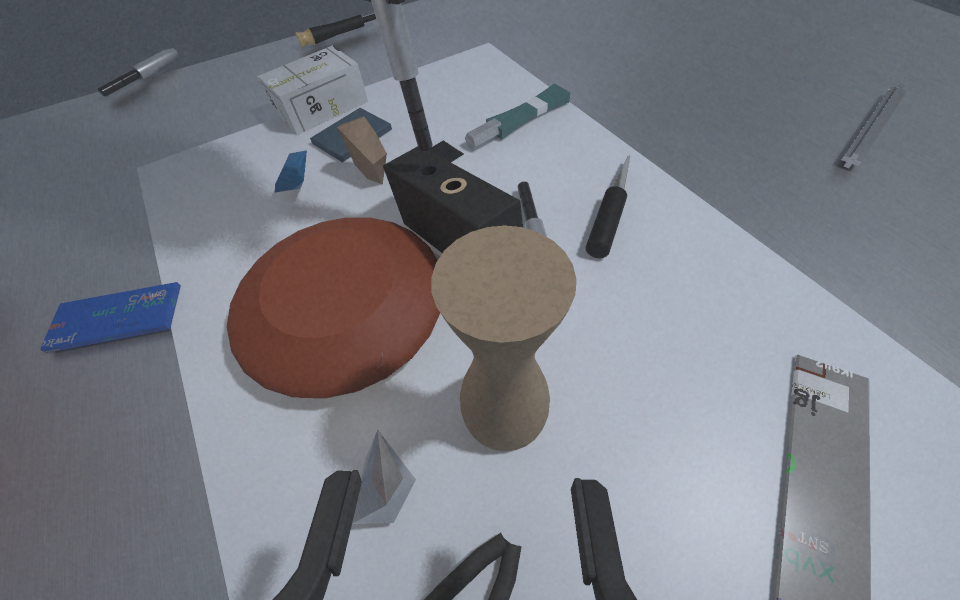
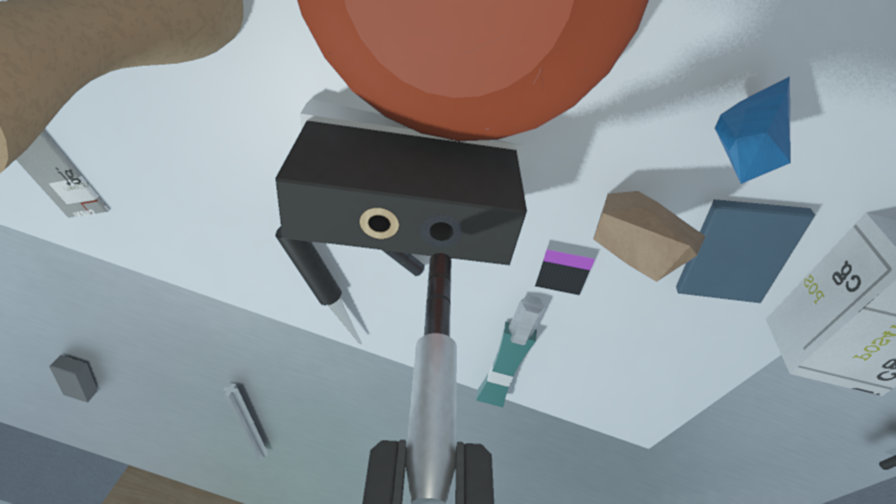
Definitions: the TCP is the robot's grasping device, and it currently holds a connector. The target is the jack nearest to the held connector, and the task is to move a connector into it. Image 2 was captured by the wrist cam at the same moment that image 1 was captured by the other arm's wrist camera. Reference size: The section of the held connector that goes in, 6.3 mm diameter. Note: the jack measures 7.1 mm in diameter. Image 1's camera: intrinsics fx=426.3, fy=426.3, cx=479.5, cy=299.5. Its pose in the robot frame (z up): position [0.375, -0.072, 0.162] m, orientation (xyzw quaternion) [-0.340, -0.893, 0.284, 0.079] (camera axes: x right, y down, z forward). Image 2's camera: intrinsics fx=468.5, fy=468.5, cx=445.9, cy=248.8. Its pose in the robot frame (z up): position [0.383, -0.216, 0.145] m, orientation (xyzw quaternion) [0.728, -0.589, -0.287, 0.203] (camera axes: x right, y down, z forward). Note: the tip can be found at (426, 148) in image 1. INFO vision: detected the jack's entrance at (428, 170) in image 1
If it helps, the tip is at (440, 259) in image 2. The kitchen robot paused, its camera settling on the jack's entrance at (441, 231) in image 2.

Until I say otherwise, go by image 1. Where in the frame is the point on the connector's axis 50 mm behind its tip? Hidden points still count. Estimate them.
(389, 13)

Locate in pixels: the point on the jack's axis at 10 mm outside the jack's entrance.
(423, 150)

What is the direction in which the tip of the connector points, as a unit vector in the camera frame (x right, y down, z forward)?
[0.15, 0.65, 0.75]

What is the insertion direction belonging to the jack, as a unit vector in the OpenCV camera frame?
[0.15, 0.65, 0.75]

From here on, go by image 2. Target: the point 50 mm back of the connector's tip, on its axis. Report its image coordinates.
(432, 428)

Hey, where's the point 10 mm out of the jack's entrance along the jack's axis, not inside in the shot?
(440, 254)

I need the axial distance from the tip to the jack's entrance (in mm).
10.0 mm

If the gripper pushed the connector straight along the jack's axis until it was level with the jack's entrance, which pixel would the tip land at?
(441, 236)

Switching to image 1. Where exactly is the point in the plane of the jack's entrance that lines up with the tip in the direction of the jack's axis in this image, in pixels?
(431, 168)

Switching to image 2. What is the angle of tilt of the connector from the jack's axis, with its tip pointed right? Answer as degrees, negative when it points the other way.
0

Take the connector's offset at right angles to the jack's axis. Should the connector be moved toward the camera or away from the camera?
toward the camera
